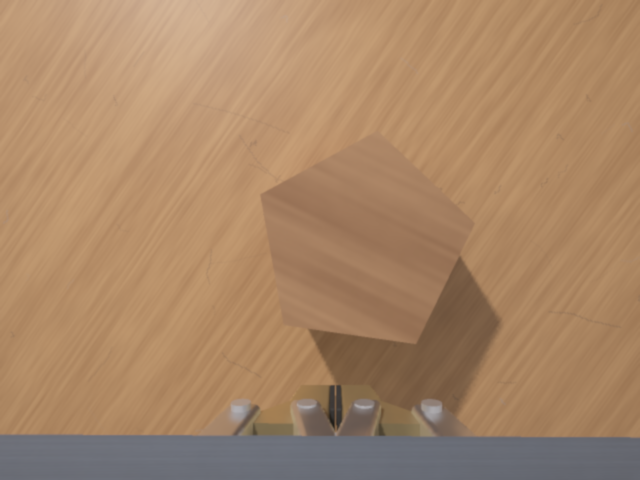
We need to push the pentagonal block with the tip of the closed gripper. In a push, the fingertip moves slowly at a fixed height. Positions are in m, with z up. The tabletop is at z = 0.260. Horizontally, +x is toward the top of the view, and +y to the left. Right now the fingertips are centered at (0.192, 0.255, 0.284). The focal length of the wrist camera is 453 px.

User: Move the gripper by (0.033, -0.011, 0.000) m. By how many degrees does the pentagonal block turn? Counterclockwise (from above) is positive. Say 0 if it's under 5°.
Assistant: 8

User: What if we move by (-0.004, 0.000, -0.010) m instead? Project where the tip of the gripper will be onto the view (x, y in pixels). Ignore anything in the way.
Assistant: (335, 423)

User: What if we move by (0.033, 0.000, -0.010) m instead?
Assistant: (335, 299)
